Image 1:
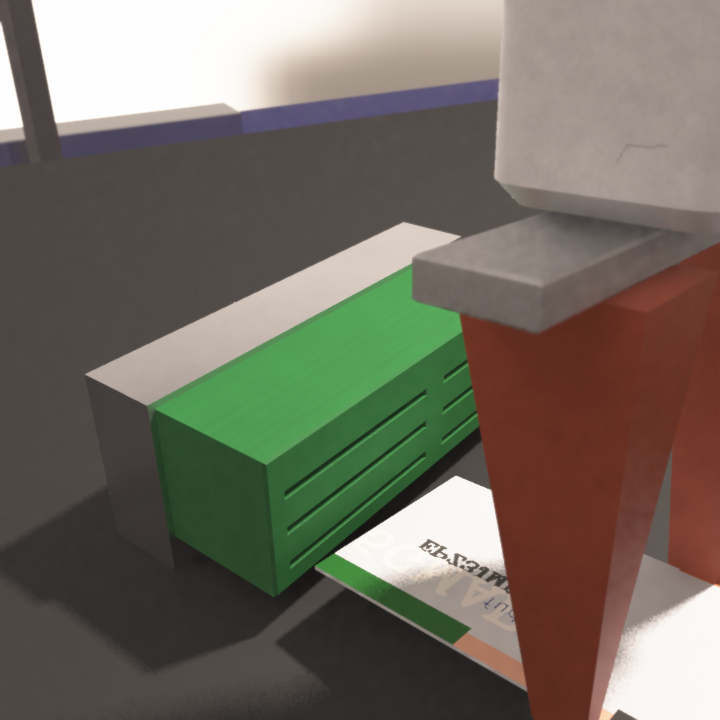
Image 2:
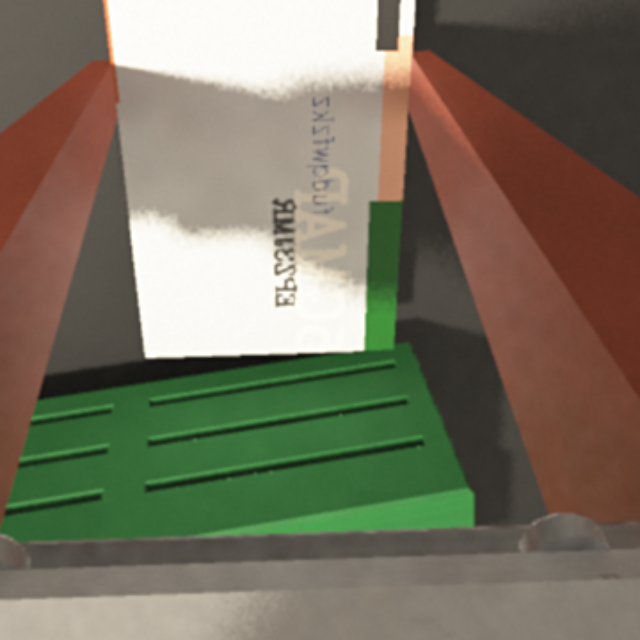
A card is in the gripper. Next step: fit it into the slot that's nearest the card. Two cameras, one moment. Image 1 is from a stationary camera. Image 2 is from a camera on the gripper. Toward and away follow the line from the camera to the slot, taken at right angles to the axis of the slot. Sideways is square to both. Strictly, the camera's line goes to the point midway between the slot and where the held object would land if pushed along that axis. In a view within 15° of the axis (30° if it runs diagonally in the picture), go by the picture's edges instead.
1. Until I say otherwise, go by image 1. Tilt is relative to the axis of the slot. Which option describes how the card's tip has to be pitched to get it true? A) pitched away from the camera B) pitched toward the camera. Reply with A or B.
B

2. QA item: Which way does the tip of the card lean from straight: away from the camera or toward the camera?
The tip leans 5° away from the camera.

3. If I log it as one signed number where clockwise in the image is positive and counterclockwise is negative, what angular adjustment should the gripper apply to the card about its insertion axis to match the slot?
-6°

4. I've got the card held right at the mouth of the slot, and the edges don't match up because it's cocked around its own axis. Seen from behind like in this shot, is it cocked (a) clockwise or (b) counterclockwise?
a
